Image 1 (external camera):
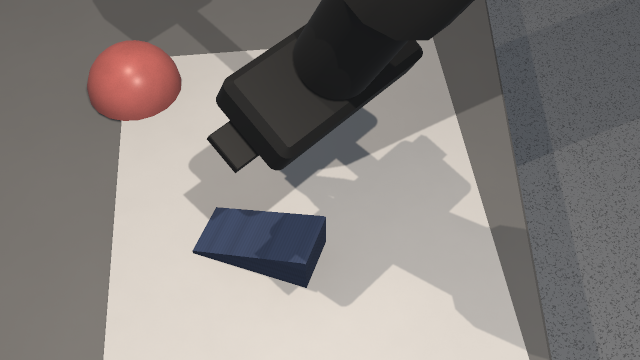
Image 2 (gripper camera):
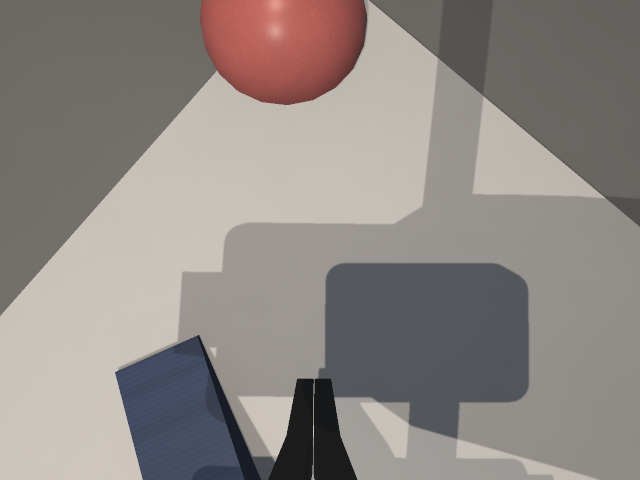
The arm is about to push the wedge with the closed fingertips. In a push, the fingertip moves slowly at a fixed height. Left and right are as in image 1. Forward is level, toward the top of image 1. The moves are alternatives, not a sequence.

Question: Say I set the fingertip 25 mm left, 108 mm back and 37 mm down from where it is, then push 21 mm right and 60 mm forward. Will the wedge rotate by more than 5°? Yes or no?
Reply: Yes

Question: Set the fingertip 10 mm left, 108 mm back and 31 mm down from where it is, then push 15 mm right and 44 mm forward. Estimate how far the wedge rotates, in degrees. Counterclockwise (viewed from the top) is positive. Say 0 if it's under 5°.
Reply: 20

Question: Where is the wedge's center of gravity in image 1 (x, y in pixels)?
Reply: (274, 243)
